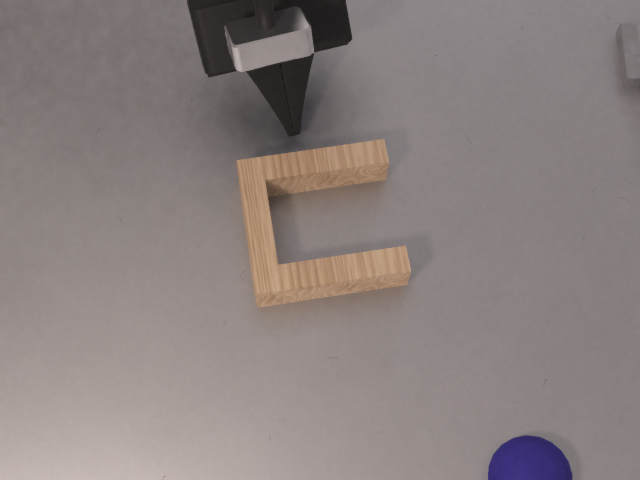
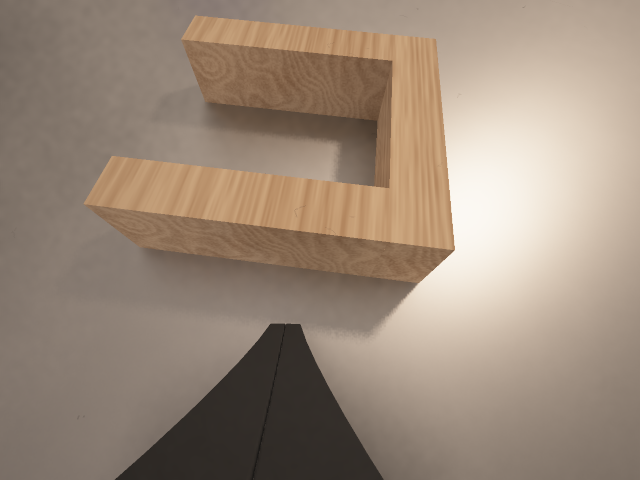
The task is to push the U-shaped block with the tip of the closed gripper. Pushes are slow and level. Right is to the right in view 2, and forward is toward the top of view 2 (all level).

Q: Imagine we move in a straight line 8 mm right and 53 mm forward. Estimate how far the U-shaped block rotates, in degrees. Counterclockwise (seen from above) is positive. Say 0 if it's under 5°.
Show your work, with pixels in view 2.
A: The push goes from (285, 331) to (311, 205).
In view 2, it goes mostly up.
The center of mass is at (321, 139). Projected to the push's height, it's at (321, 149).
The push's line passes through the center of mass.
Pushing up, through the center of mass, slides it with almost no turn.
Answer: 0

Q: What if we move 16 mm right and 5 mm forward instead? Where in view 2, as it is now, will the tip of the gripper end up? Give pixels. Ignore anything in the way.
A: (330, 315)

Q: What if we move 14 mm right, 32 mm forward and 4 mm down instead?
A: (324, 252)
